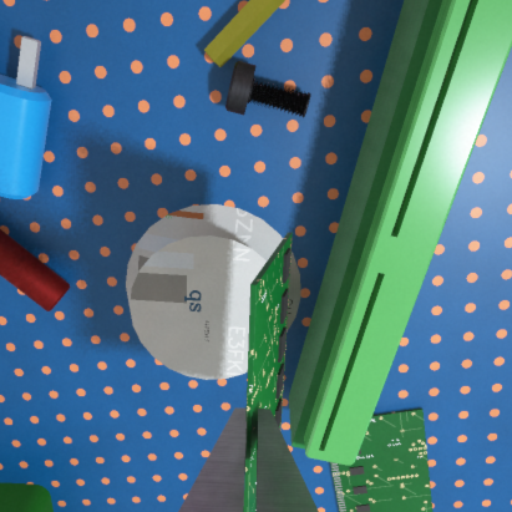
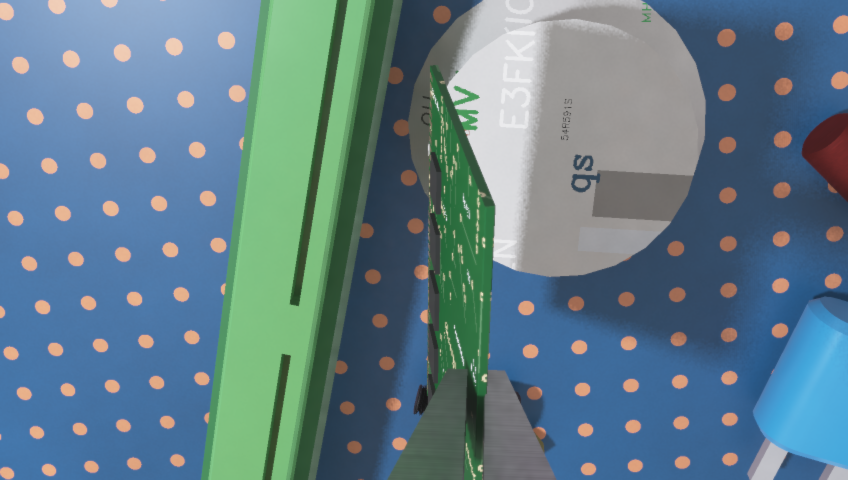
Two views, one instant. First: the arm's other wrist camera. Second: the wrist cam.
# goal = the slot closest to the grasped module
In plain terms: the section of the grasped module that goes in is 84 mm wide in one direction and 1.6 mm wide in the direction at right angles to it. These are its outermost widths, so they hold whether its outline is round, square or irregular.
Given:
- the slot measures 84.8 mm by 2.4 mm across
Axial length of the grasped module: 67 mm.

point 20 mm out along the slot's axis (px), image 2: [304, 174]
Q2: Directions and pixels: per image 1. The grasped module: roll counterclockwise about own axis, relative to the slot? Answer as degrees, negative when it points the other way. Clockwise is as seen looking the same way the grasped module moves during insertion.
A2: 11
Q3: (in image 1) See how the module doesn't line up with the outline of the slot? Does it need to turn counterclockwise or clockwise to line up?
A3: clockwise
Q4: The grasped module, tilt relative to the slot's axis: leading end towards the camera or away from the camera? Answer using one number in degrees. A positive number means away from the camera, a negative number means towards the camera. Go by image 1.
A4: 8
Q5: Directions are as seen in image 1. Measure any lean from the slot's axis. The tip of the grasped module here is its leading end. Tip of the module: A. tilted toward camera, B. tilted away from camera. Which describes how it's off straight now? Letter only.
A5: B
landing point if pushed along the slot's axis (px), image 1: [282, 327]
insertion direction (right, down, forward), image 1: [0.07, -0.45, 0.89]
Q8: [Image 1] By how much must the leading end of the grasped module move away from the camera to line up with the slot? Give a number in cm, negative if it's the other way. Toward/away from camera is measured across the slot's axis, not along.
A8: 2.31
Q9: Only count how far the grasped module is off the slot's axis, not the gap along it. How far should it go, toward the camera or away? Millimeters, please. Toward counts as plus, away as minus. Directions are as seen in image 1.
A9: -23.1 mm
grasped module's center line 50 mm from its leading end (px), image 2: [465, 372]
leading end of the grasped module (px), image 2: [431, 242]
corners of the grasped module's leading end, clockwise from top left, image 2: [429, 74], [437, 73], [433, 384], [426, 384]
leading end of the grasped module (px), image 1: [283, 344]
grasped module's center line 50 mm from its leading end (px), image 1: [259, 406]
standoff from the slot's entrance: 1.38 cm
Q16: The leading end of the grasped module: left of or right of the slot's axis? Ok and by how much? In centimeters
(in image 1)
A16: left, 2.32 cm
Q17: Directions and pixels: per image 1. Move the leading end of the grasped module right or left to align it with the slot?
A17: right
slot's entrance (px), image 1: [349, 369]
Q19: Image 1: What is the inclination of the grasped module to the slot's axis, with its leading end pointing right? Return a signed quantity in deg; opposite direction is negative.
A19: 8
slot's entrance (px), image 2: [319, 147]
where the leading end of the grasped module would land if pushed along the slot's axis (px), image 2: [434, 221]
